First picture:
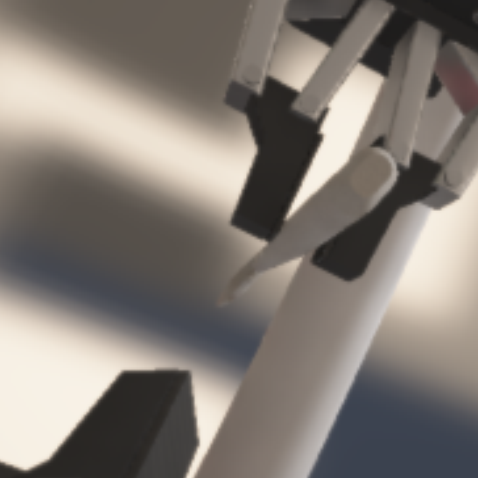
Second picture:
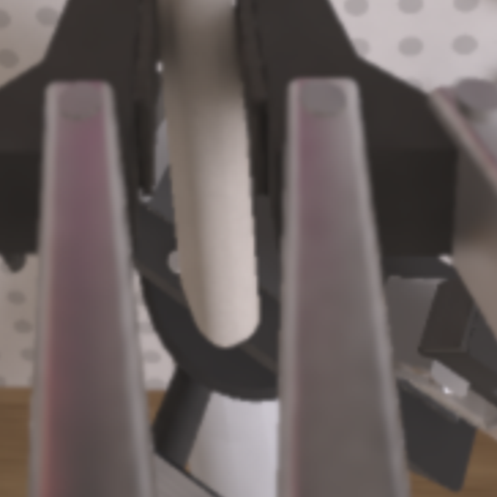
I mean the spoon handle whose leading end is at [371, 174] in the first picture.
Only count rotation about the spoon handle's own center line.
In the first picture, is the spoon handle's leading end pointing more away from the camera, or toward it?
toward
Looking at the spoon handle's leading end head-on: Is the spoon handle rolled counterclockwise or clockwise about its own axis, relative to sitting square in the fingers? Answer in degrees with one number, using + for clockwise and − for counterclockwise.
+18
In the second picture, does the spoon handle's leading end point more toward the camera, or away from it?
away
